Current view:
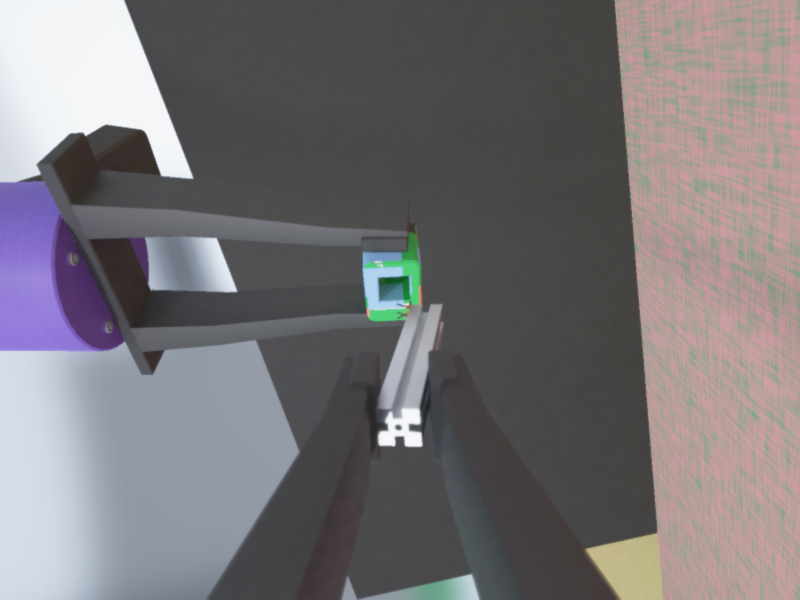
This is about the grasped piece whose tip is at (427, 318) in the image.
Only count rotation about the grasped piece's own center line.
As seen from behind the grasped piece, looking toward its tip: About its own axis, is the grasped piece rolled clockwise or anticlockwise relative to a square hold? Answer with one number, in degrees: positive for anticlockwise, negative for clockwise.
3
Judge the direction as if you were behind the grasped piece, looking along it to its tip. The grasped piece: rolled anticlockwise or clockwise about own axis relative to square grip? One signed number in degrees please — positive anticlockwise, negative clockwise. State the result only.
3
